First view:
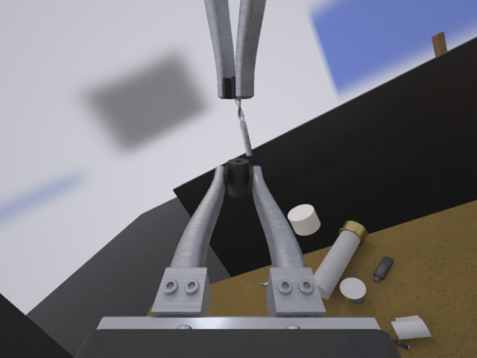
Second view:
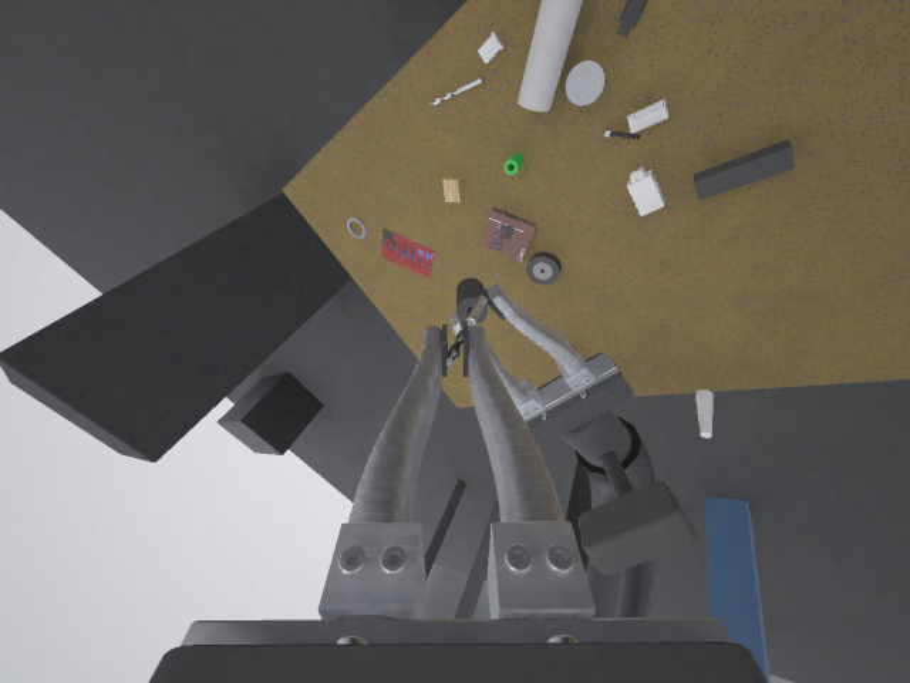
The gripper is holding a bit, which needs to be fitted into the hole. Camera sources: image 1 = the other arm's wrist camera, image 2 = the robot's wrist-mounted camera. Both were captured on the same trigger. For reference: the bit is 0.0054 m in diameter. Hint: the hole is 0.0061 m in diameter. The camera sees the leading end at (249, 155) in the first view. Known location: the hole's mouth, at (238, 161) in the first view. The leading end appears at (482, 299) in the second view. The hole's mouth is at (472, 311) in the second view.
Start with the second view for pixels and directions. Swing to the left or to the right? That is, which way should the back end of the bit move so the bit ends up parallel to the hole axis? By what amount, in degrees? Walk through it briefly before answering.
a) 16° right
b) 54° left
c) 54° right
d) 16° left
Leading end at (482, 299)
50 mm back along its center line: (458, 345)
If it were straight, that would be at (490, 348)
The difference has a component of 31.4 px to the left
At about 2.29 px/mm, that's 31.4 / 2.29 = 13.7 mm
Its back end leans asin(13.7 / 50) = 16° that way, so its leading end points to the right
So: a

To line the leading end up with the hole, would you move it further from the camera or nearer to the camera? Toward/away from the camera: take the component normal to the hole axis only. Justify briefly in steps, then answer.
The second view: leading end at (482, 299), hole at (472, 311)
The first view: leading end at (249, 155), hole at (238, 161)
Let g be the gap along the axis, d the offset away from the second view's camera, and s the offset to the right in the second view
s ≈ 6.4 mm
In the second view it looks -6.2 mm out along the axis: 0.45 g + 0.89 d - 0.03 s = -6.2
In the first view it looks 4.6 mm out along the axis: 0.96 g - 0.24 d - 0.14 s = 4.6
Solving: g = 3.6 mm, d = -8.6 mm
So: further

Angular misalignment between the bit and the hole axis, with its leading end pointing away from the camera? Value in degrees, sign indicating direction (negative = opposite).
2
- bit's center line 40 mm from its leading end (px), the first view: (239, 107)
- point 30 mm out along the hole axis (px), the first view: (238, 124)
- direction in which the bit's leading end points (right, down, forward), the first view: [0.22, 0.95, 0.19]
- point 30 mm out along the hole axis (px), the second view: (474, 338)
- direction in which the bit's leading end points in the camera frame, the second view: [0.27, -0.50, 0.82]
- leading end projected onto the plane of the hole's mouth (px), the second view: (481, 296)
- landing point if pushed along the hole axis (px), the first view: (249, 159)

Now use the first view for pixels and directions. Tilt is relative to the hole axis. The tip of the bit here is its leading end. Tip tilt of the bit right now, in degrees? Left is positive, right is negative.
-13°

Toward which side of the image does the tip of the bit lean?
Right
